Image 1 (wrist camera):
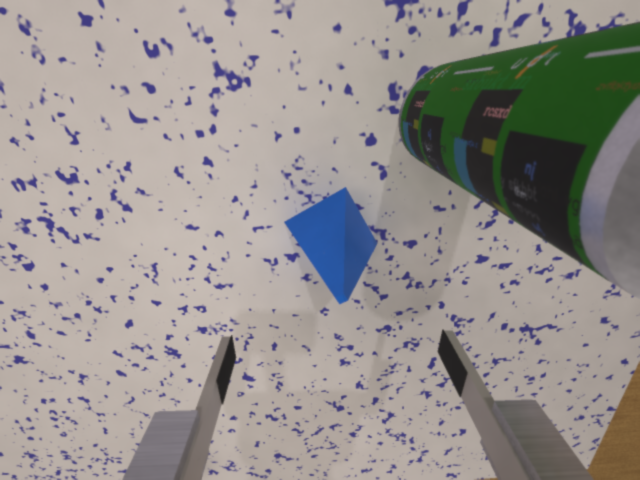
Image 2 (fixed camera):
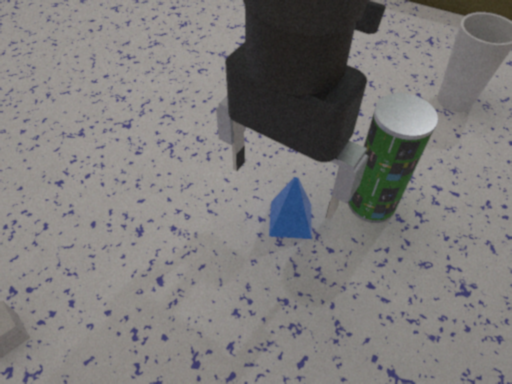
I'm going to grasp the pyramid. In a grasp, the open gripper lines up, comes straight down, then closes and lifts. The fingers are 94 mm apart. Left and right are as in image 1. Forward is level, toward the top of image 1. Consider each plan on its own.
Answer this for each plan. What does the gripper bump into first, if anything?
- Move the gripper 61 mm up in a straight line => Nothing
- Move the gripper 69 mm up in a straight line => Nothing
